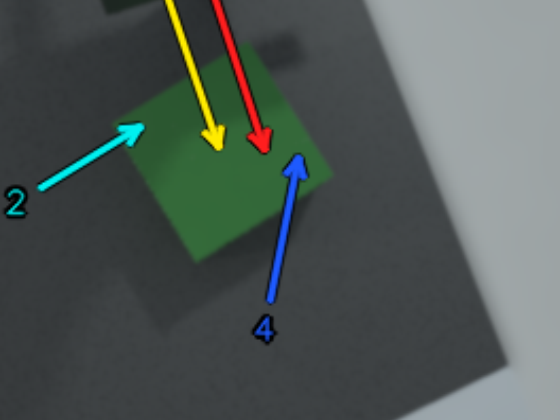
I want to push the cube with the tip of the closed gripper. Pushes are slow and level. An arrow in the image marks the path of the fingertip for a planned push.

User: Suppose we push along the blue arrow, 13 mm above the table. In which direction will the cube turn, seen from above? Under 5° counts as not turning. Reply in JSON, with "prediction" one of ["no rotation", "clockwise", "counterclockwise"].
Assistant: {"prediction": "counterclockwise"}
